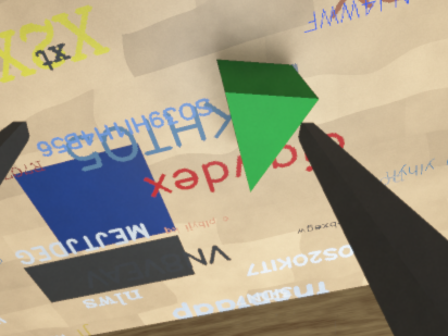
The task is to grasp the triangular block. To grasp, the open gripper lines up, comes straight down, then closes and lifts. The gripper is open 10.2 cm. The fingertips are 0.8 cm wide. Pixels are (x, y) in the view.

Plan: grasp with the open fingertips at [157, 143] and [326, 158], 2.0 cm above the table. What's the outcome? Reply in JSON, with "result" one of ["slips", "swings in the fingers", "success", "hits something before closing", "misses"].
{"result": "success"}
